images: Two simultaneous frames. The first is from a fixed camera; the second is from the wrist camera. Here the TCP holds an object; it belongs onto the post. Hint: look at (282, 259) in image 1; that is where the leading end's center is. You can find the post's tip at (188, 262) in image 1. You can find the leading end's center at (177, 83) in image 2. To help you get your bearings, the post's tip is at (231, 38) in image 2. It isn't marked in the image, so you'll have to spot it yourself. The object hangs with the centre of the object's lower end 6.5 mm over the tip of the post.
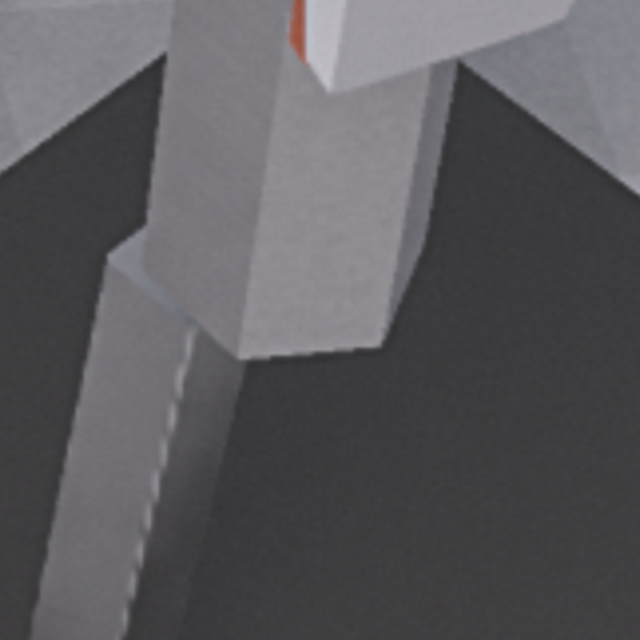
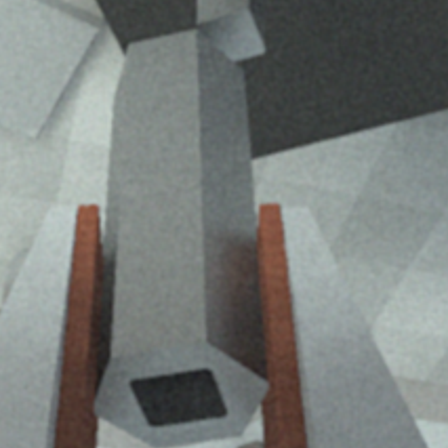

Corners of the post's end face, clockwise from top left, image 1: (104, 257), (184, 196), (273, 266), (193, 329)
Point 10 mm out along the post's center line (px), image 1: (216, 140)
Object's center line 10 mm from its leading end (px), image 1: (302, 131)
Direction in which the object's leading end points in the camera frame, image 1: [-0.03, 0.70, 0.71]
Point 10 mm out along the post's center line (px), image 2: (231, 94)
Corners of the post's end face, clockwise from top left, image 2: (195, 24), (248, 8), (266, 52), (214, 67)
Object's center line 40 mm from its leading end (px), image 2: (179, 373)
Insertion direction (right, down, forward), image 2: [0.04, -0.73, 0.69]
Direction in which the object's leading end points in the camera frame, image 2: [0.00, -0.70, 0.72]
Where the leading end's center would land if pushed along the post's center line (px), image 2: (179, 47)
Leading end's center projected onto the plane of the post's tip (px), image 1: (262, 337)
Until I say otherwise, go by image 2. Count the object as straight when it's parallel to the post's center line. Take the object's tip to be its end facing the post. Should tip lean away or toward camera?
toward
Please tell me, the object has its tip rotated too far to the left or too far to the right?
Too far to the left.
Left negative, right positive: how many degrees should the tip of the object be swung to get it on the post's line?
2°
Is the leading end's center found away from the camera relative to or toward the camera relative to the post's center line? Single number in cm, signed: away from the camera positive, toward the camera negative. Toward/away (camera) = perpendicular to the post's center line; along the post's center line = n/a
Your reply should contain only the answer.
0.1
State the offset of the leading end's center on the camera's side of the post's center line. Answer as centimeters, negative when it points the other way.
-0.1
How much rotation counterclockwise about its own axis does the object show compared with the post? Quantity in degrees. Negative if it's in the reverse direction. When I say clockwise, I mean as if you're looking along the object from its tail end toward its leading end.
-7
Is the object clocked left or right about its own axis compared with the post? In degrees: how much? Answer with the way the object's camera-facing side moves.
Right, 7°
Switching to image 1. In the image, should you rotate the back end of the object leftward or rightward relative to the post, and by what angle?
Rightward, 3°
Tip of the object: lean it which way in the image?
Left
